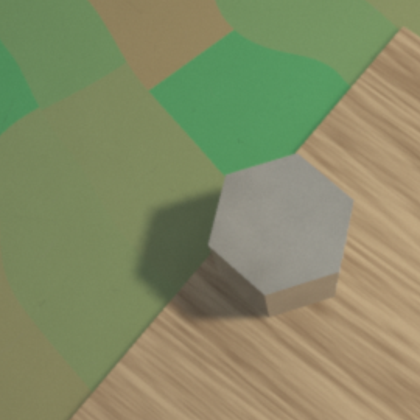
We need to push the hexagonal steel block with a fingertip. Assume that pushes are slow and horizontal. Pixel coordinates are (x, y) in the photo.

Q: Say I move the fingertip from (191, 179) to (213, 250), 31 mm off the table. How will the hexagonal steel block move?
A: It slides, and turns counterclockwise by about 20° (seen from above).
